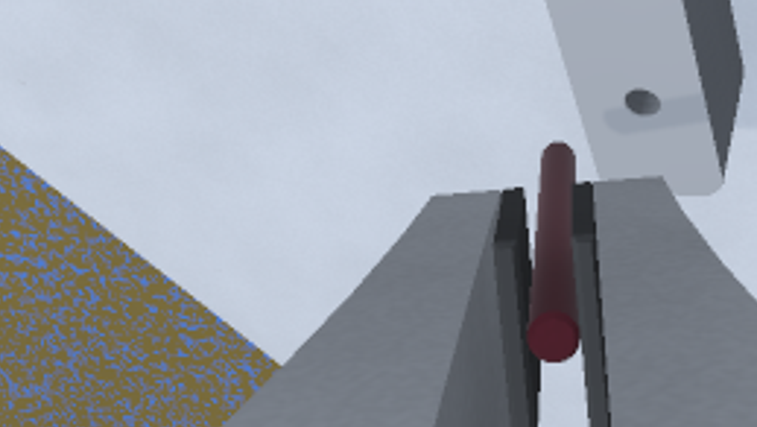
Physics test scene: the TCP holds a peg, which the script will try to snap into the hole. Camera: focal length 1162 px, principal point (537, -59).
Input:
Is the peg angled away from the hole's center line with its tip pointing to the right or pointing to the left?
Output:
left

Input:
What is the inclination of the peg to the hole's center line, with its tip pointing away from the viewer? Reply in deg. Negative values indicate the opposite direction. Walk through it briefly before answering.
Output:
If it were straight, the peg would be seen about 48° from end-on
It's seen about 15° from end-on
Its tail end leans 48 - 15 = 33° toward the viewer, so its tip points away from the viewer
Answer: 33

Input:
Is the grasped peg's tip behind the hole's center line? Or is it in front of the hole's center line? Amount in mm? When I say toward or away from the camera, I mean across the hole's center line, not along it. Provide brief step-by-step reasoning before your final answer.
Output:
Tip at (558, 157), hole at (642, 103)
Gap along the axis ≈ 11.3 mm
Pushed straight in, it lands at (579, 98)
Its miss has a component of 15.2 px away from the viewer
Scale that way ≈ 5.2 px/mm
Offset = 15.2 / 5.2 = 2.9 mm
Answer: behind, 2.9 mm

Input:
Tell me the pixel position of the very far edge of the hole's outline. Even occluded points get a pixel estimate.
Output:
(638, 115)

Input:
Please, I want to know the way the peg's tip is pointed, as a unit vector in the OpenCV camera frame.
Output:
[0.02, -0.08, 1.00]
